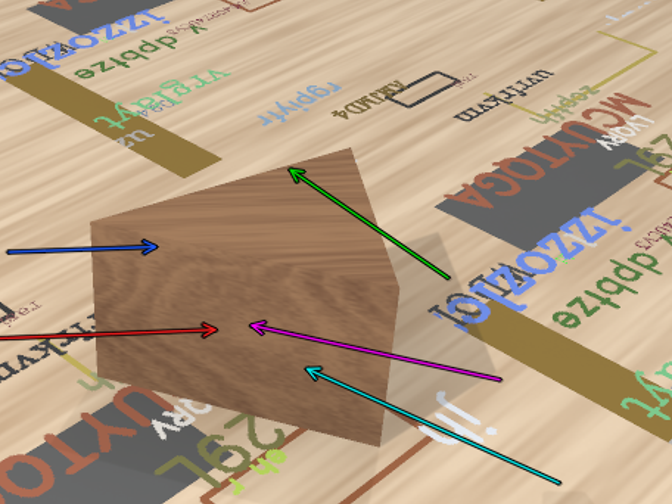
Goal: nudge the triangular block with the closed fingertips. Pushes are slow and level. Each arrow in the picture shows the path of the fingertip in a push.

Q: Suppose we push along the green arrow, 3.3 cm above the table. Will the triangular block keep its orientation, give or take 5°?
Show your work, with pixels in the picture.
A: The push goes from (448, 278) to (290, 169).
In the picture, it goes mostly left.
The center of mass is at (275, 295). Projected to the push's height, it's at (278, 247).
The push's line passes above the center of mass.
Pushing left, above the center of mass, turns it counterclockwise.
Answer: No
